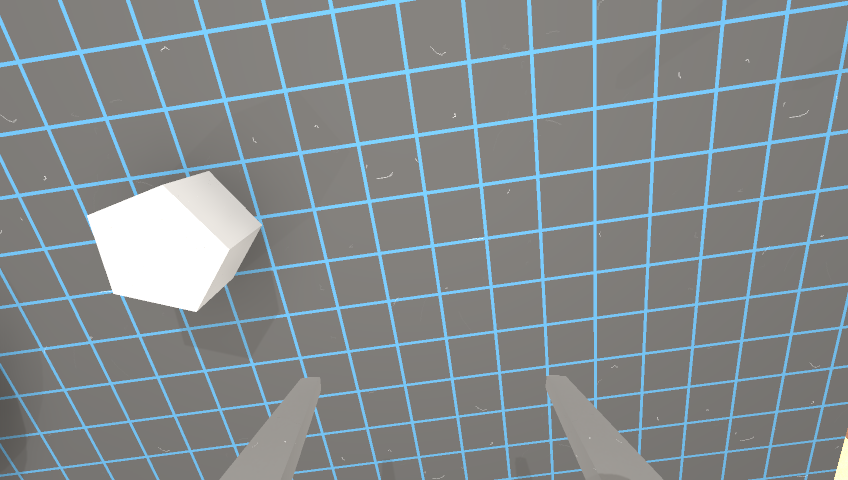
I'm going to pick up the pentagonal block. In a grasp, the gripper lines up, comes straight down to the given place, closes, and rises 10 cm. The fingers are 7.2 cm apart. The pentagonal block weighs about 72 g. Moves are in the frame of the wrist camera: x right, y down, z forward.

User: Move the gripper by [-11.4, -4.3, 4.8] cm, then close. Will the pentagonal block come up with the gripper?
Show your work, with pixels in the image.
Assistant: Open fingertips: [92, 244] and [256, 244]
Their height above the table: 2.9 cm
Way in: clear.
The fingers overlap it by 0.8 cm from their tips.
Width at the pads: 5.4 cm
Once gripped, the pads press on it head-on.
Weight: about 72 g
Center of mass: [182, 239], 0.3 cm horizontally from the middle of where it's gripped
The pads can hold that.
Answer: Yes.
